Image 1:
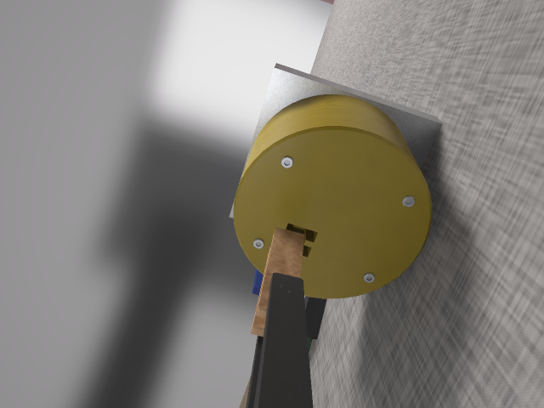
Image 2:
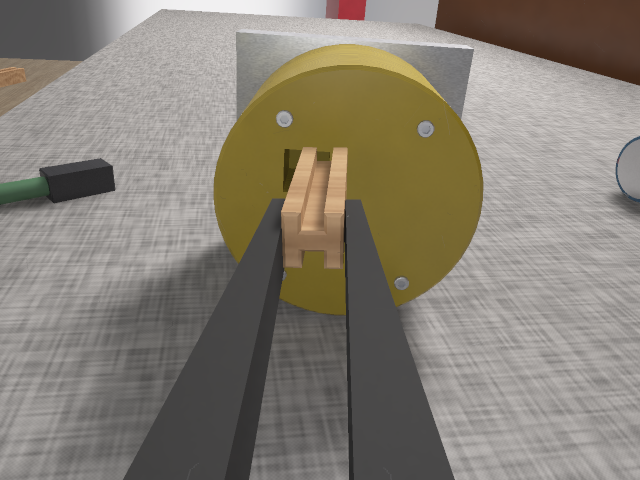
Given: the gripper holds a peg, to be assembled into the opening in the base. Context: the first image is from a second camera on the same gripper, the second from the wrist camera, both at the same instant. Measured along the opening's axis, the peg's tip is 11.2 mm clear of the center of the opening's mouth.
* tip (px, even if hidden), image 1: (286, 241)
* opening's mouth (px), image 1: (298, 240)
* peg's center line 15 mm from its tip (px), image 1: (282, 268)
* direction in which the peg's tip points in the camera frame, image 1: [0.12, -0.48, 0.87]
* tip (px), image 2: (325, 168)
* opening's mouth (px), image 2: (306, 172)
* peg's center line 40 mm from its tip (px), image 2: (312, 240)
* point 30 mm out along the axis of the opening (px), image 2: (298, 220)
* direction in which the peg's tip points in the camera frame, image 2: [0.06, -0.42, 0.90]
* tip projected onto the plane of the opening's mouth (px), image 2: (326, 153)
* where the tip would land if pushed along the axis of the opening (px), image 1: (288, 225)
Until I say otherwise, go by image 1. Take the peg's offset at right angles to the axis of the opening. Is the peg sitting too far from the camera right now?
No
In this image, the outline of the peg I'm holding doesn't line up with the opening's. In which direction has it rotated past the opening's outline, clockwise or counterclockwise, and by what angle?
Counterclockwise, 4°.
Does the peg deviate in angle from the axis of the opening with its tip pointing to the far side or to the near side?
near side
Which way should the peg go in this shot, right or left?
It should go right.
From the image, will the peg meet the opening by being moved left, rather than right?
No
